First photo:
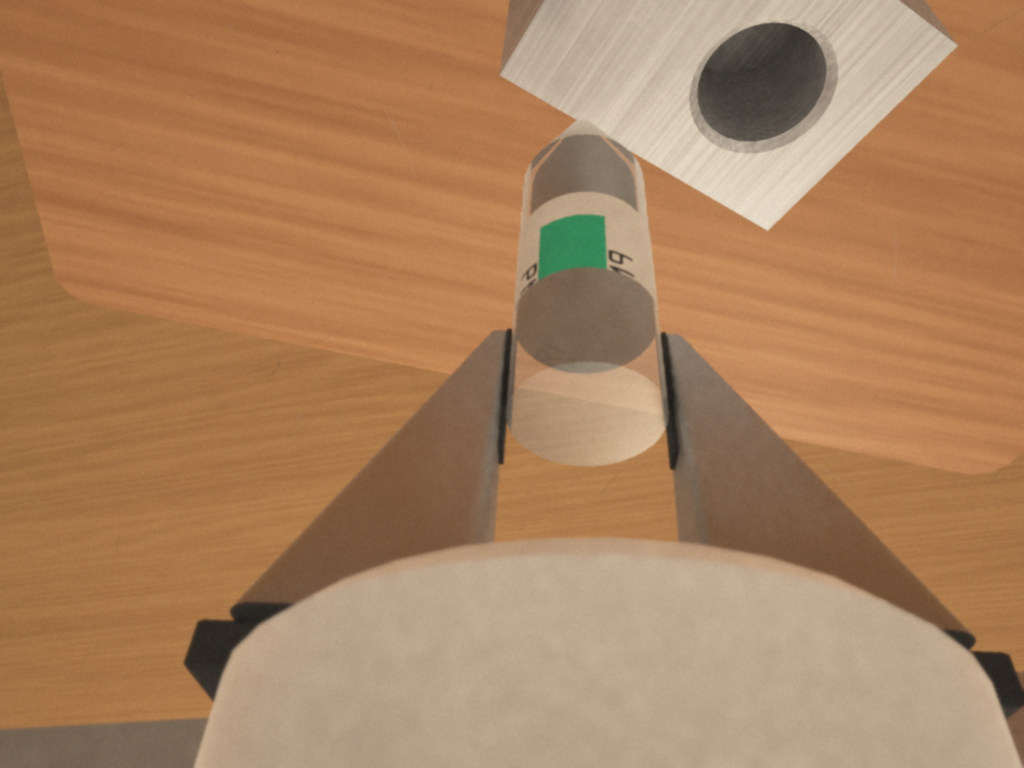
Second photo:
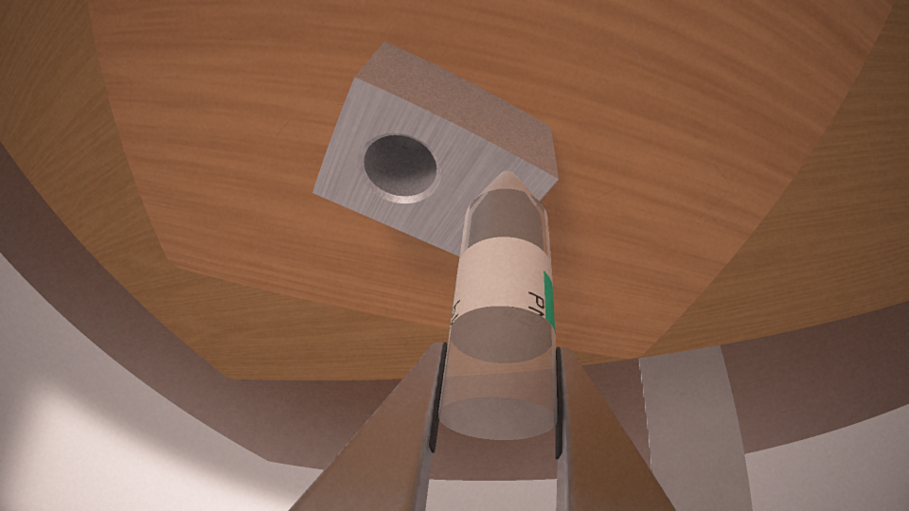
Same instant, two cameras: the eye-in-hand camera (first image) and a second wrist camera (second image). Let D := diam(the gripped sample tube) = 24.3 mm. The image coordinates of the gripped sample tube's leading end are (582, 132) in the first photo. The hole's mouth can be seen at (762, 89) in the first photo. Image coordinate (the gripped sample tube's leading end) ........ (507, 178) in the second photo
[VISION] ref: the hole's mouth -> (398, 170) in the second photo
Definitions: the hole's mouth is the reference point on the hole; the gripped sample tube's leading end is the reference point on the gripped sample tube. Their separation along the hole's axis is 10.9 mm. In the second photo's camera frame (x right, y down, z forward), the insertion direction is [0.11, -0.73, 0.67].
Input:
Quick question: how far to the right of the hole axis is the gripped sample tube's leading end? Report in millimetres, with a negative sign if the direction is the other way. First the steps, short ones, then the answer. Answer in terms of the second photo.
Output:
Tip at (507, 178), hole at (398, 170)
Gap along the axis ≈ 10.9 mm
Pushed straight in, it lands at (507, 160)
Its miss has a component of 105.3 px to the right
Scale that way ≈ 2.79 px/mm
Offset = 105.3 / 2.79 = 37.7 mm
So: 37.7
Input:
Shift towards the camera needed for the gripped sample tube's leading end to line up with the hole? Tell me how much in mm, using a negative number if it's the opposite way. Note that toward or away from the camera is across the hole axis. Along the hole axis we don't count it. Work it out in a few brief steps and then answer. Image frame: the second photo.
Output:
The second photo: tip at (507, 178), hole at (398, 170)
The first photo: tip at (582, 132), hole at (762, 89)
Let g be the gap along the axis, d the offset away from the second photo's camera, and s the offset to the right in the second photo
s ≈ 37.7 mm
In the second photo it looks -10.1 mm out along the axis: 0.61 g + 0.78 d - 0.16 s = -10.1
In the first photo it looks -7.2 mm out along the axis: 0.5 g - 0.65 d - 0.57 s = -7.2
Solving: g = 10.8 mm, d = -13.7 mm
So: -13.7
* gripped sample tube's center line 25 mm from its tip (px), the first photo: (583, 197)
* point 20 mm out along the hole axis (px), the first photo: (778, 137)
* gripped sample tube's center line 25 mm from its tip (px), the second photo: (506, 229)
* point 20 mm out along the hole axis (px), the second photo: (386, 204)
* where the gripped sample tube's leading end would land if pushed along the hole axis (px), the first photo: (581, 107)
